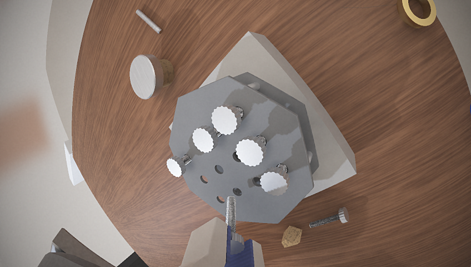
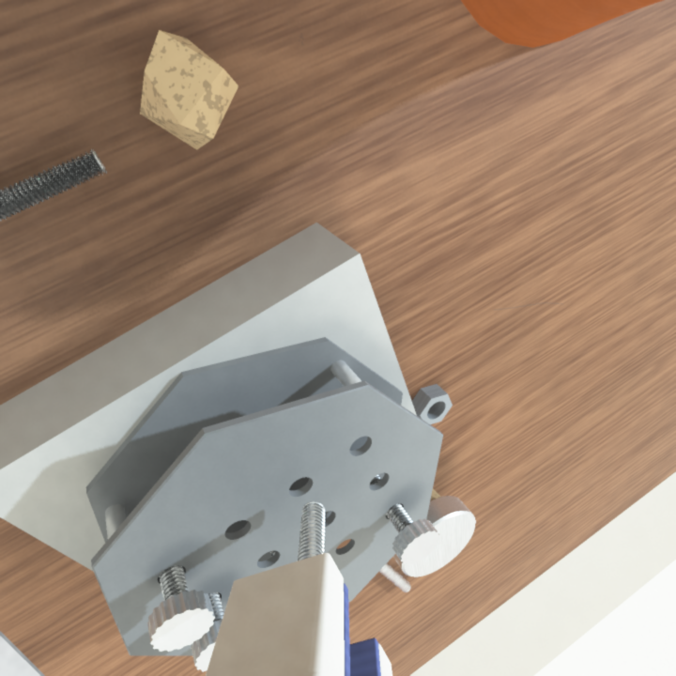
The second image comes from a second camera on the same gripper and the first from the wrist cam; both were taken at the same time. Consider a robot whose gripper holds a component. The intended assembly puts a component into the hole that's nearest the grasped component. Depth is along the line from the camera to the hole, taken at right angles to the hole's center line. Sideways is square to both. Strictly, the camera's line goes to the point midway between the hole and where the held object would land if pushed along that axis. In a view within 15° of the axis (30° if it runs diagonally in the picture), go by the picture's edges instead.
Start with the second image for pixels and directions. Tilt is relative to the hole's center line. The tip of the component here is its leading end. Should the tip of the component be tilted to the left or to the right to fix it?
The tip should be tilted to the left.

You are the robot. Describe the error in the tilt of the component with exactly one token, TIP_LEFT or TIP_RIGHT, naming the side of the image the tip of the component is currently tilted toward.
TIP_RIGHT

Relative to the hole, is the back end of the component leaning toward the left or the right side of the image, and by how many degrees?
Toward the left side, 22 degrees

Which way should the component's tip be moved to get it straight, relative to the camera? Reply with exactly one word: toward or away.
toward

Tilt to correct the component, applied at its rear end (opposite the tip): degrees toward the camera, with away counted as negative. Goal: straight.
-18°
